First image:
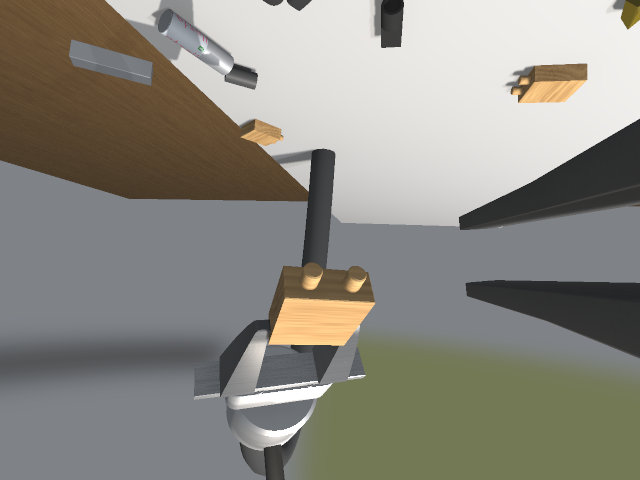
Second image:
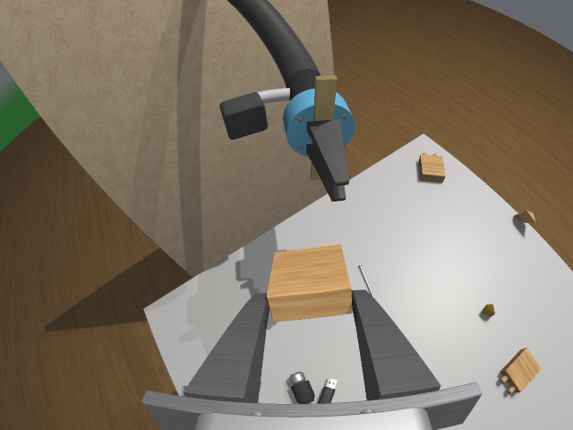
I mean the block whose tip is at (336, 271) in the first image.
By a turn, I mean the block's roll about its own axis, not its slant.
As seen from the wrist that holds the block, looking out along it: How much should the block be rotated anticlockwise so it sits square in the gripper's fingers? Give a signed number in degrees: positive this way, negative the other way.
-6
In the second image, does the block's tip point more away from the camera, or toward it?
Away
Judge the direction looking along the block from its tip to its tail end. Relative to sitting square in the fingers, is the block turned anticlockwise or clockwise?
Clockwise
